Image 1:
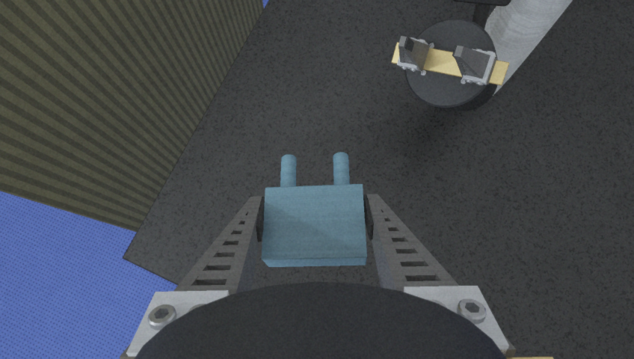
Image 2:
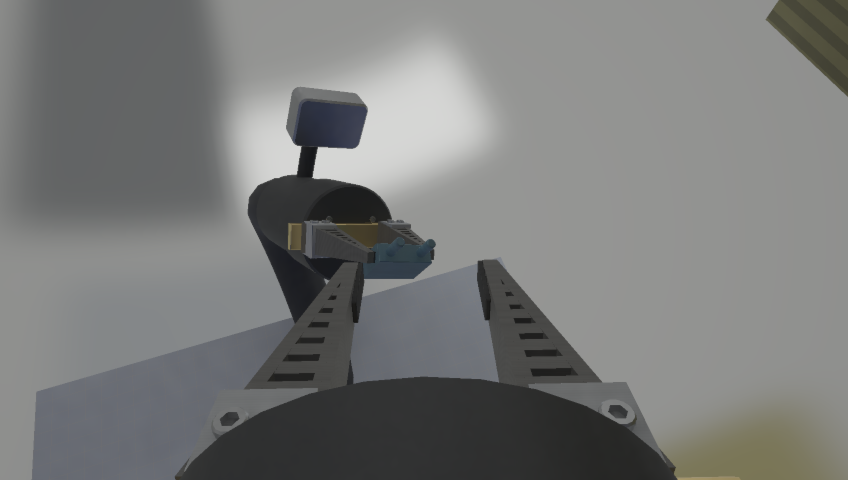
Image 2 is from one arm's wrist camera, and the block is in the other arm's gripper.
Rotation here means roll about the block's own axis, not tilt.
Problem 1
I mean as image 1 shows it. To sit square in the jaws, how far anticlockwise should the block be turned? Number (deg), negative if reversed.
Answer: -4.6
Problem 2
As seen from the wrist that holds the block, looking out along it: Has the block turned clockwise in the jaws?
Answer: No
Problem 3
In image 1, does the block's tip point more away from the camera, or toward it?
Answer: Away
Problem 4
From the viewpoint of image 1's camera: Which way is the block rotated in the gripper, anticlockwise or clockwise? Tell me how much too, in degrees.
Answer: 4.6° anticlockwise
